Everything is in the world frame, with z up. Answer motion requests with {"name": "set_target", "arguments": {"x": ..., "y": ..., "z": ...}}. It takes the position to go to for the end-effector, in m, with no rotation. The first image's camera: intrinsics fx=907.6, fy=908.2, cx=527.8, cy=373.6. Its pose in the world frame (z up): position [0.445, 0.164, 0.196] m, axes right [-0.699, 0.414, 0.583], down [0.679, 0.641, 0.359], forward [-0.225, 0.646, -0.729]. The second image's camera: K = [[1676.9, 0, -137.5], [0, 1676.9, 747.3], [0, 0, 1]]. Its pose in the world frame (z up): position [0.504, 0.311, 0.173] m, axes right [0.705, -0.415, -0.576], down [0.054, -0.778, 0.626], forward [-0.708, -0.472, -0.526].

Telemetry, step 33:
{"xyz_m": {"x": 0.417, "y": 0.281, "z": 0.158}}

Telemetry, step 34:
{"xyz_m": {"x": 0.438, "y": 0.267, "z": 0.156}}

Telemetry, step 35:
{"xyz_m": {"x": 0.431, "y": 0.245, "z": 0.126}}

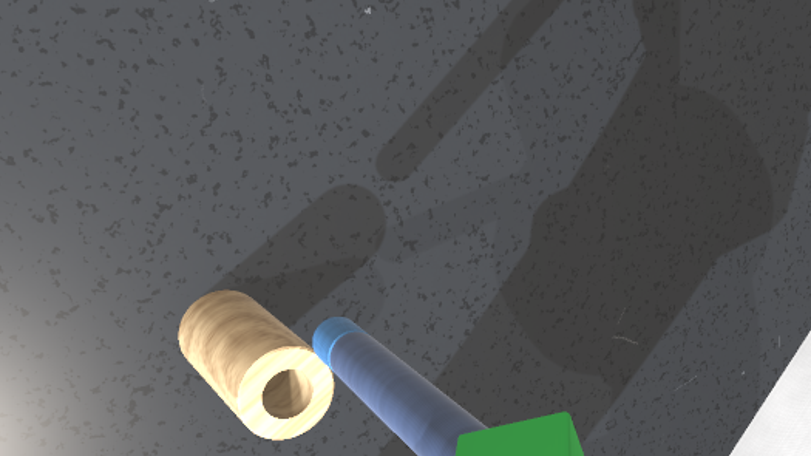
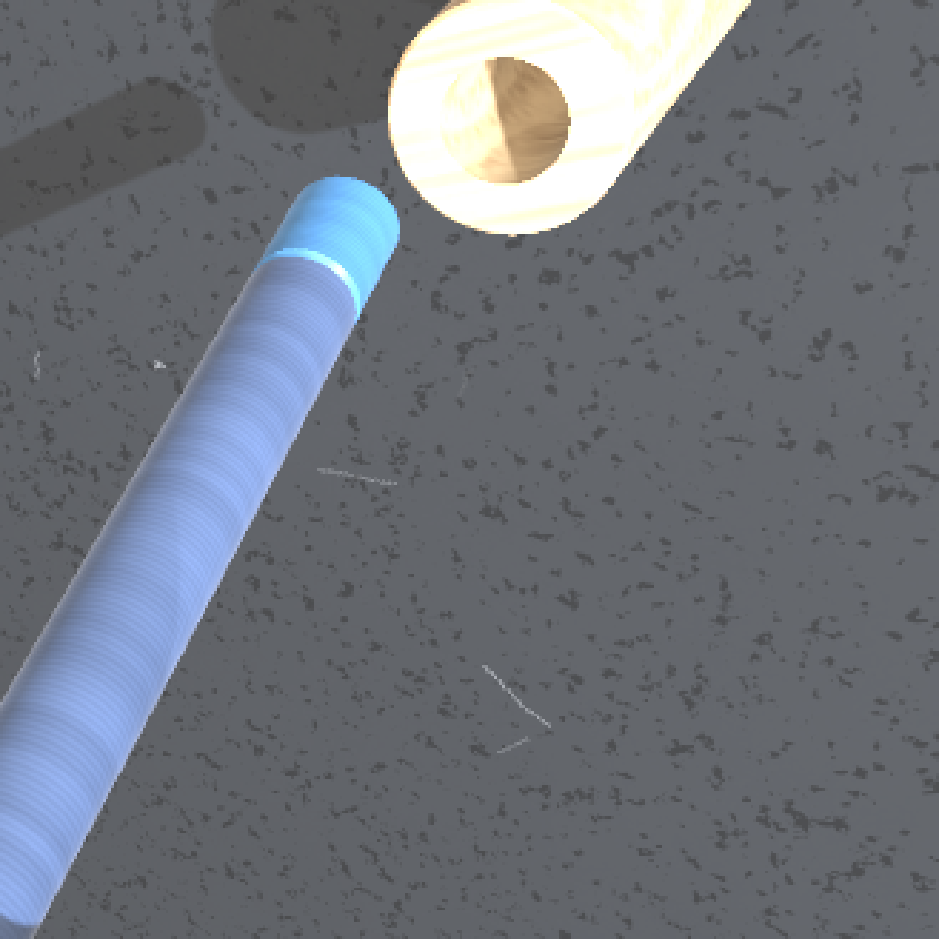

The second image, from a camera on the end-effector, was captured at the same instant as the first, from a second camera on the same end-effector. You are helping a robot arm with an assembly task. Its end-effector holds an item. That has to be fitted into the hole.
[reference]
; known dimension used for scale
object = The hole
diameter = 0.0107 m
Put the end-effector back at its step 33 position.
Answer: {"name": "set_target", "arguments": {"x": 0.417, "y": 0.281, "z": 0.158}}
